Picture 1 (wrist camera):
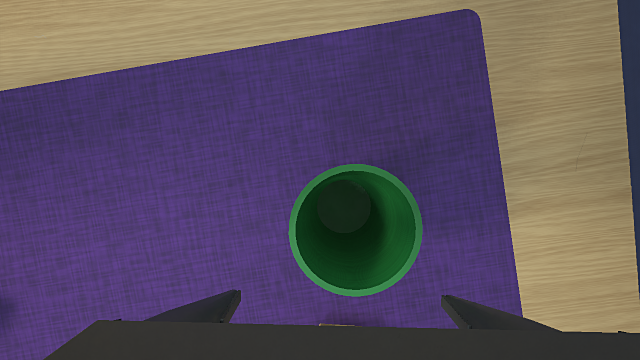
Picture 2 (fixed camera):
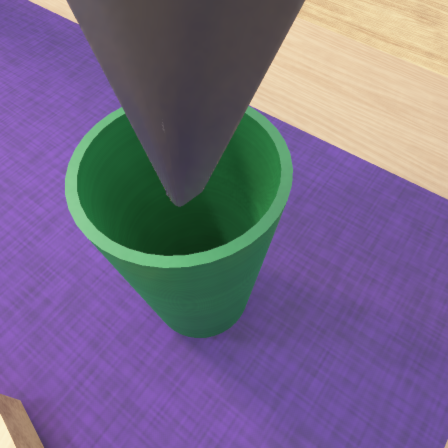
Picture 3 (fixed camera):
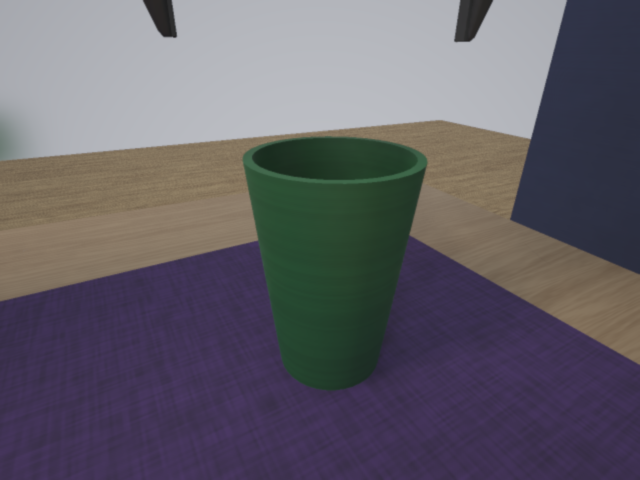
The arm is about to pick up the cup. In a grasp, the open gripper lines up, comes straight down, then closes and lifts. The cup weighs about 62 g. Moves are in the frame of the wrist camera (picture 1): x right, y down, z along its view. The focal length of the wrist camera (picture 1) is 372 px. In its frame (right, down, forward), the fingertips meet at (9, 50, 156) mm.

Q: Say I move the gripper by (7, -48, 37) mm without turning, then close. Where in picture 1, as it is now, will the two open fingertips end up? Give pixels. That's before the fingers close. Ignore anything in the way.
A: (269, 181) and (431, 185)

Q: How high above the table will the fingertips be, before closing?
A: 99 mm

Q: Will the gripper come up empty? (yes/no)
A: yes

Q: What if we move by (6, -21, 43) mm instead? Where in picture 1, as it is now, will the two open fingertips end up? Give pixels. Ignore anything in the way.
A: (269, 231) and (426, 235)

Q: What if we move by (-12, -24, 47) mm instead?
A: (237, 225) and (391, 229)
